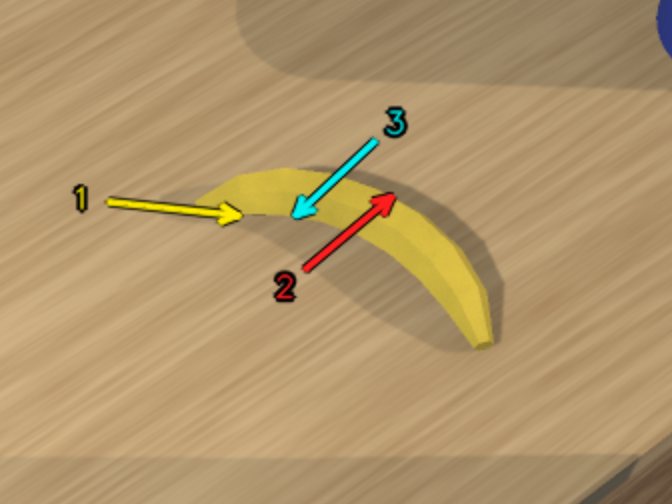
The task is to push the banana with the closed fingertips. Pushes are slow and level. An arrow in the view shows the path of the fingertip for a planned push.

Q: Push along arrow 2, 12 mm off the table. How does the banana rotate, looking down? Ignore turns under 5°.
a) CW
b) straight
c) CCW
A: a
